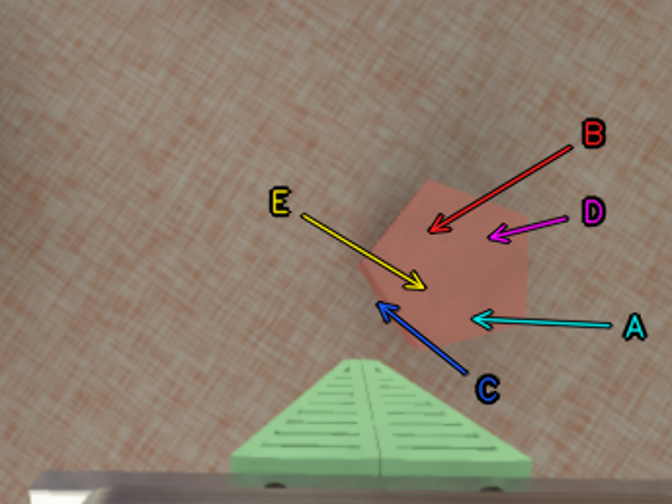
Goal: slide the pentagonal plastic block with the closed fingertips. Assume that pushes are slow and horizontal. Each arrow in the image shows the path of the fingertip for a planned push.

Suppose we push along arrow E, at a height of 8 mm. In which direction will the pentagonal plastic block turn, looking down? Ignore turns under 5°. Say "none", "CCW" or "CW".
CCW

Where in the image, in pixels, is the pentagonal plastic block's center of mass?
[444, 267]

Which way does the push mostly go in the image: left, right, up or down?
right
